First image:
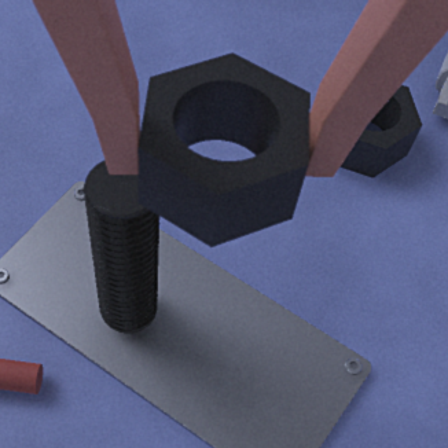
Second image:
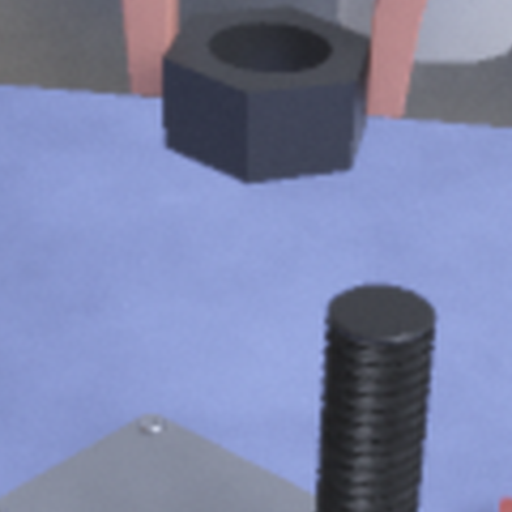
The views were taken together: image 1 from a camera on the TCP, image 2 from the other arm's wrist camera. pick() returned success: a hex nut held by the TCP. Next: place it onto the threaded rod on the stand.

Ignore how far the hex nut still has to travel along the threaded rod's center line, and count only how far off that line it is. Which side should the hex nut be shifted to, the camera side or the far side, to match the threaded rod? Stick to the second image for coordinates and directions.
The camera side, 16.7 mm.
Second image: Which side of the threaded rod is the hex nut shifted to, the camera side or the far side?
The far side, 16.7 mm.
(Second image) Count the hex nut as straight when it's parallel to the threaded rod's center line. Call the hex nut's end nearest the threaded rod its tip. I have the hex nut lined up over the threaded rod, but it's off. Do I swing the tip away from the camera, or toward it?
Toward the camera.
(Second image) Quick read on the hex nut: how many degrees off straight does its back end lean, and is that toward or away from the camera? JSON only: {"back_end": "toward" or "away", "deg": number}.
{"back_end": "toward", "deg": 2}
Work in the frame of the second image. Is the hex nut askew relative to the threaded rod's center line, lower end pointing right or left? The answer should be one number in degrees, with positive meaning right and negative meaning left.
0
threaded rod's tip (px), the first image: [121, 184]
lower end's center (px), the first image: [218, 177]
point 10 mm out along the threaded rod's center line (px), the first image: [120, 159]
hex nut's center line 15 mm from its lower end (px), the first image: [225, 126]
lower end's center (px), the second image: [268, 136]
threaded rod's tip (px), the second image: [382, 309]
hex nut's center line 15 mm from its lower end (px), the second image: [270, 57]
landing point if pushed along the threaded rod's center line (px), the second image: [264, 256]
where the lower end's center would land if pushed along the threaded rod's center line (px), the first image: [209, 239]
